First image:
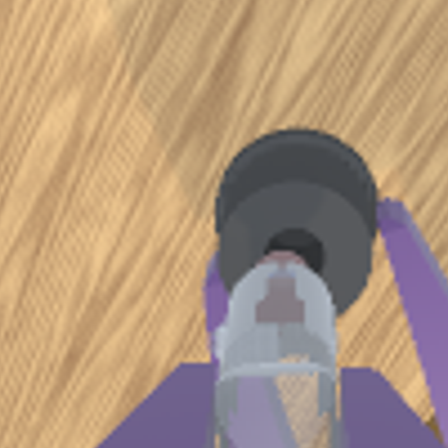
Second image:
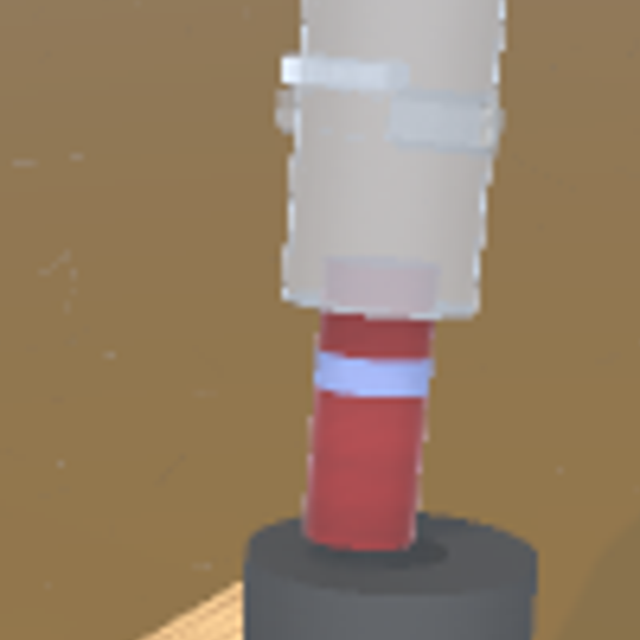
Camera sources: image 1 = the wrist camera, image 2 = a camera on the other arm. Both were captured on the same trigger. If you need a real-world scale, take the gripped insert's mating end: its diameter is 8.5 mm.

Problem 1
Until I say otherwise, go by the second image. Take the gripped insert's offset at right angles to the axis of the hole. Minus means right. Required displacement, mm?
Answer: -2.6 mm
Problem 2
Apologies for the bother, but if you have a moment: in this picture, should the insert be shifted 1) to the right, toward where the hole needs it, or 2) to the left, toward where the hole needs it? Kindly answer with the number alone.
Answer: 1
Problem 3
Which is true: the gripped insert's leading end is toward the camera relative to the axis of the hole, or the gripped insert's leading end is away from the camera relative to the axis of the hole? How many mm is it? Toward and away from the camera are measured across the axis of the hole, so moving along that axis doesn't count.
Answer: Toward, 2.0 mm
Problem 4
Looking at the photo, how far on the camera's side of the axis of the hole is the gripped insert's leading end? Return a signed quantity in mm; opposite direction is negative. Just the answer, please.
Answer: 2.0
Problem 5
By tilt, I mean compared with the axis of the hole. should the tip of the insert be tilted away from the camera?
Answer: yes
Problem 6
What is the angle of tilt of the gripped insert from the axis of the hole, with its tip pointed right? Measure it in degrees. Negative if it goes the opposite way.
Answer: -2
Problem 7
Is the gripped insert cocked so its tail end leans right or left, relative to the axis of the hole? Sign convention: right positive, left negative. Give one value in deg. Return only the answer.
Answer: 2
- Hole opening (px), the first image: (294, 257)
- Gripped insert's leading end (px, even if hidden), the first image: (281, 278)
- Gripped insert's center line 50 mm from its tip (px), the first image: (277, 390)
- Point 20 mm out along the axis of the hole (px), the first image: (292, 306)
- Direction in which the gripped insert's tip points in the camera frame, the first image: [0.06, -0.37, 0.92]
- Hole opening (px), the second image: (391, 551)
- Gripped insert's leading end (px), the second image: (358, 537)
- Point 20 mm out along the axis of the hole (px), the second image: (405, 287)
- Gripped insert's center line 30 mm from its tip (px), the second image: (394, 123)
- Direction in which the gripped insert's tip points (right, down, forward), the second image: [-0.07, 0.93, 0.35]
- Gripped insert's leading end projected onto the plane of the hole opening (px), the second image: (357, 557)
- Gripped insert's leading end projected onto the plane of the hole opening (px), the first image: (282, 275)
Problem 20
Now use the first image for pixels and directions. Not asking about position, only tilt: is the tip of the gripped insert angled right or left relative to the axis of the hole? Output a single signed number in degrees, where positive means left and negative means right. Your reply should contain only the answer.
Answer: 1
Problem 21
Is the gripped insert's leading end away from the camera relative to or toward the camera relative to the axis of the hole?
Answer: Away
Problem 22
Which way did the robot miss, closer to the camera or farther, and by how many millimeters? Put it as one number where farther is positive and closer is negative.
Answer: +2.8 mm
